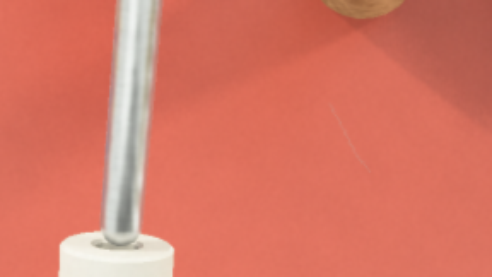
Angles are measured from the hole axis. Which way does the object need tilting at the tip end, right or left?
Right
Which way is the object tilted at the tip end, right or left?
Left
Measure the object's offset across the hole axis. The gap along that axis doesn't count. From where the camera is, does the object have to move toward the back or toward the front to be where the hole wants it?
back
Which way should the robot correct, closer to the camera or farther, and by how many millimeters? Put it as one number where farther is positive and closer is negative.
+1 mm
